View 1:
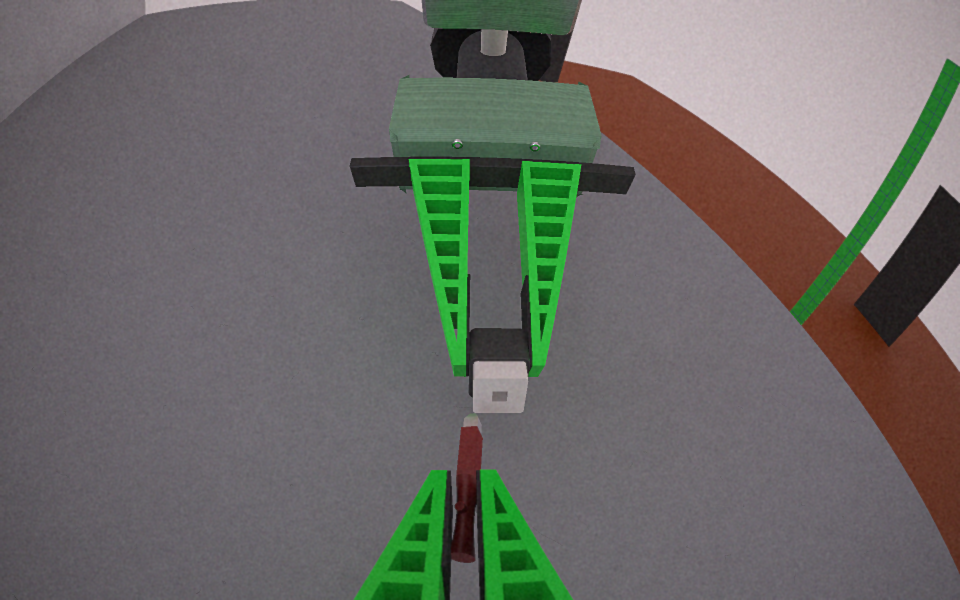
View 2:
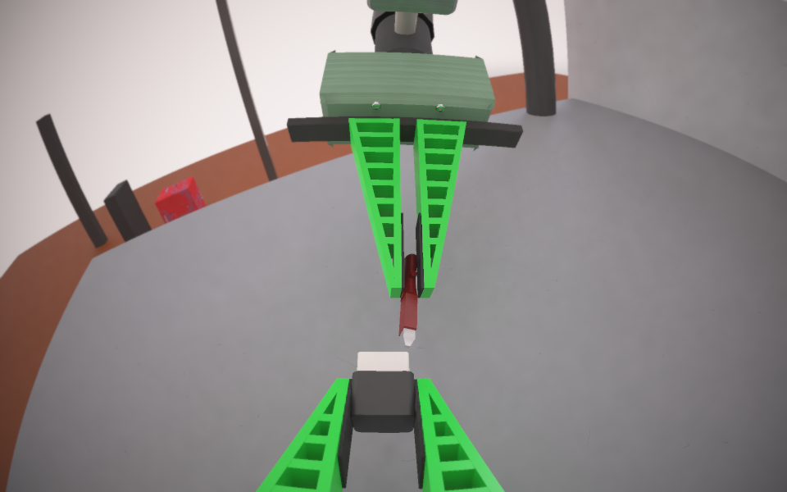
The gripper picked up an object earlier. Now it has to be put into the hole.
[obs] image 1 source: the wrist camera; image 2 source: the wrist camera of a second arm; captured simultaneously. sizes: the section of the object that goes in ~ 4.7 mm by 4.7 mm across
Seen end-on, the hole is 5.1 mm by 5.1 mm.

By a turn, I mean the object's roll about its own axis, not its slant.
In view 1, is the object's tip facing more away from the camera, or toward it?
Away
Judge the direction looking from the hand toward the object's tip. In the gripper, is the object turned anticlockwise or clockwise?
Anticlockwise
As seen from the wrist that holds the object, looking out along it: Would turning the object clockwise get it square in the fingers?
Yes
